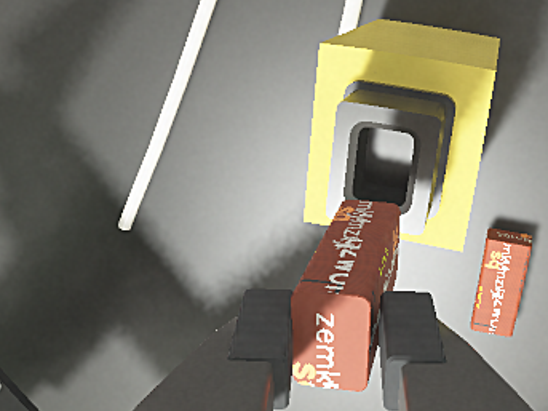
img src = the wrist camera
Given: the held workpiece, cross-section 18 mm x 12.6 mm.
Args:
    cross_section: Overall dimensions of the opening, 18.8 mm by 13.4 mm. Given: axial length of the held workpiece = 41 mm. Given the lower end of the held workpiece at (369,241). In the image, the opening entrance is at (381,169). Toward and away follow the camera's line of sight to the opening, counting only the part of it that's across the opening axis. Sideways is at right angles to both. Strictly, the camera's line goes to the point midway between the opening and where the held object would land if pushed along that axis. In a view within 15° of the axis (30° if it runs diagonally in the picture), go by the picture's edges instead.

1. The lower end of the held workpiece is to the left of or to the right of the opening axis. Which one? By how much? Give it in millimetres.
5.5 mm right

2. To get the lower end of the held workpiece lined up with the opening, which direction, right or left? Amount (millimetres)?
5.5 mm left

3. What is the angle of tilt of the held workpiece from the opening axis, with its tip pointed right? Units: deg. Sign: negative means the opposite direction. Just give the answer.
-2.5

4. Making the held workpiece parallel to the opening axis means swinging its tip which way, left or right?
Right

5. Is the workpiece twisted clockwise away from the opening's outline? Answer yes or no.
No

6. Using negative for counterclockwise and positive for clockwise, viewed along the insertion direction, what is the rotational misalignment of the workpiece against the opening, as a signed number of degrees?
-4.9°

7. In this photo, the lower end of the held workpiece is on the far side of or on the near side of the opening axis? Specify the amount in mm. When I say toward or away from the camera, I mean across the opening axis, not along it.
6.5 mm to the far side

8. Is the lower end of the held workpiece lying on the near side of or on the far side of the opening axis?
Far side

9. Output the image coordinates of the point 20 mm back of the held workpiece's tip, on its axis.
(352,283)

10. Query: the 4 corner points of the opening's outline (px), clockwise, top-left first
(358,127), (414,136), (403,210), (349,200)

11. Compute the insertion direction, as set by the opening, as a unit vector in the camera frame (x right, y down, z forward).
[0.24, -0.51, 0.83]

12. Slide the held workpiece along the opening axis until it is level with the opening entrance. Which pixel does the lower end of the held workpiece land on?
(388,202)

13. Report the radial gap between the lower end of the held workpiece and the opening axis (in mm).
8.5
